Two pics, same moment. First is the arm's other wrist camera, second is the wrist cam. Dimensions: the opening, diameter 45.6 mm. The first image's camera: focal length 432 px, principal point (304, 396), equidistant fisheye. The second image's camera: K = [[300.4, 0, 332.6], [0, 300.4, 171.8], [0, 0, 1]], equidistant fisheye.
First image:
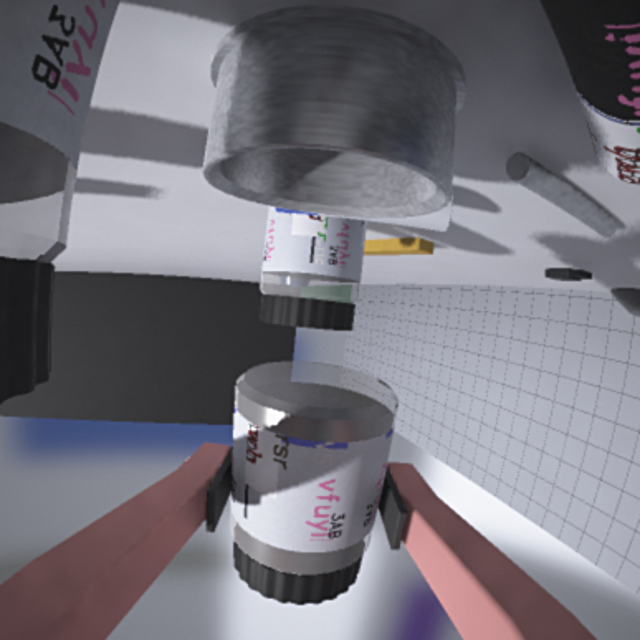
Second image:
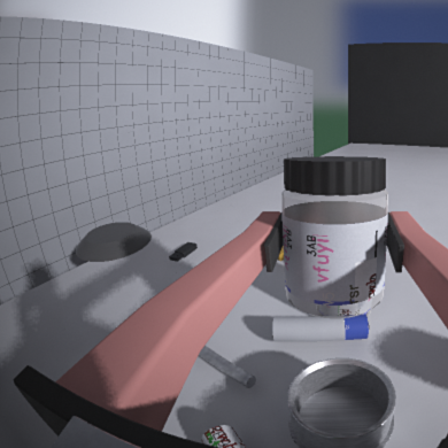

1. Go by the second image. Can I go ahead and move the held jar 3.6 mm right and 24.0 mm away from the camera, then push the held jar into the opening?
No. That move goes the wrong way. Tilt the held jar's tail end 7 degrees toward the camera, pivoting on its leading end. Move the held jar 3.6 mm right and 24.0 mm toward the camera. Then push it straight in.
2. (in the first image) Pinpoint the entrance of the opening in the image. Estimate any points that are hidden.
(326, 189)
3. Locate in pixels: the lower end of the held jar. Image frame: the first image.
(319, 381)
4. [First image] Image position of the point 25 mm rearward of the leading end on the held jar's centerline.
(309, 463)
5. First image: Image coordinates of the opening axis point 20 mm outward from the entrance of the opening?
(316, 281)
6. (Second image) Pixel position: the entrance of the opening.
(341, 394)
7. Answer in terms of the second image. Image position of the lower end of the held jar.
(334, 295)
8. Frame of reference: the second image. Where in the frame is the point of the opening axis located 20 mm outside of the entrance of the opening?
(342, 369)
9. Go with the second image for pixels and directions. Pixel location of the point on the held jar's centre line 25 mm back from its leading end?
(334, 244)
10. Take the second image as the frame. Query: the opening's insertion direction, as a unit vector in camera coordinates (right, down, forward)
[0.01, 0.98, 0.21]
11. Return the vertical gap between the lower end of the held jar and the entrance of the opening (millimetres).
45.3
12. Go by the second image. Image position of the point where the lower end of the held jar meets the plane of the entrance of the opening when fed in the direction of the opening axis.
(335, 359)
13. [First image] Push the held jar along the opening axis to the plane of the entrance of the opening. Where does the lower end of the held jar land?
(337, 214)
